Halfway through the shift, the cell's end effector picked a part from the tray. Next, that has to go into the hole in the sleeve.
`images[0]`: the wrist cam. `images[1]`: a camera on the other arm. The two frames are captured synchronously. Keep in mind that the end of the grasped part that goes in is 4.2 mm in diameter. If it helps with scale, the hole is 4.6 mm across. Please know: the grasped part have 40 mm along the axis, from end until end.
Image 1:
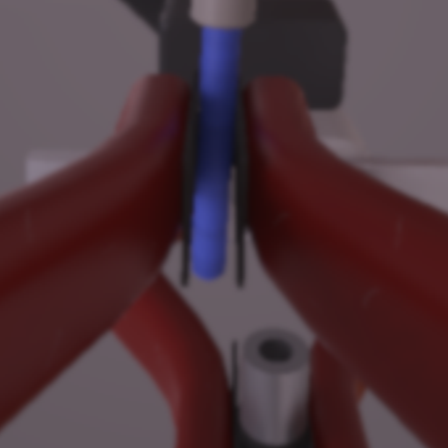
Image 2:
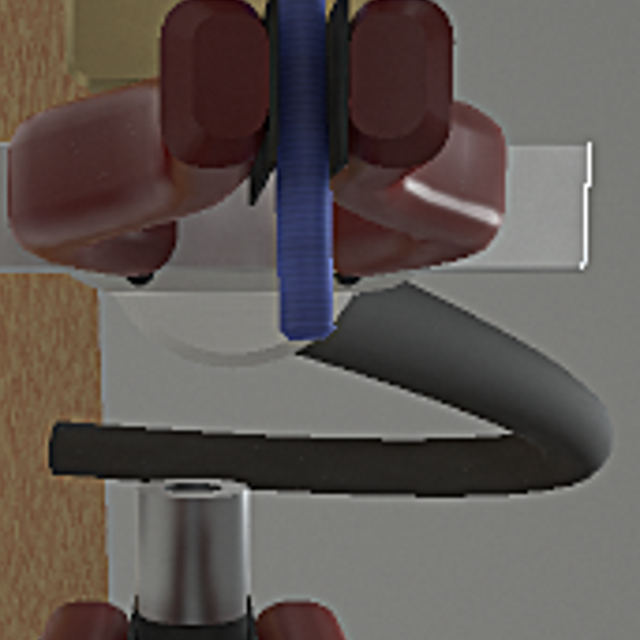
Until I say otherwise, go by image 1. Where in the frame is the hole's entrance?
(275, 350)
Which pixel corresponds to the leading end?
(208, 272)
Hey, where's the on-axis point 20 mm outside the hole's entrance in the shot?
(281, 204)
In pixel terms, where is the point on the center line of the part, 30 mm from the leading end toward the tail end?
(221, 46)
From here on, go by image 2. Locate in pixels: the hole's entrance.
(192, 487)
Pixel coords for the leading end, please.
(306, 338)
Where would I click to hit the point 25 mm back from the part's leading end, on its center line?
(297, 13)
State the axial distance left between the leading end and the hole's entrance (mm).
11 mm
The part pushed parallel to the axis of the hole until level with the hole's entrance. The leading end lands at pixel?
(304, 484)
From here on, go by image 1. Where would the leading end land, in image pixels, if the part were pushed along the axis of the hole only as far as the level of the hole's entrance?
(206, 356)
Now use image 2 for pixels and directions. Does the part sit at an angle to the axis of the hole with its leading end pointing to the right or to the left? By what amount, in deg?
right, 2°
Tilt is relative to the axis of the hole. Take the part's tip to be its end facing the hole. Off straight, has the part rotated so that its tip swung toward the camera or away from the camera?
Toward the camera
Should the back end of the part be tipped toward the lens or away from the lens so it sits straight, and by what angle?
Toward the lens, 6°
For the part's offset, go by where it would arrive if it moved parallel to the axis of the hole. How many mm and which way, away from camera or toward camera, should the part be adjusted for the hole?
2 mm toward the camera.
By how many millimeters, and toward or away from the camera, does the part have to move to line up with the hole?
2 mm toward the camera.
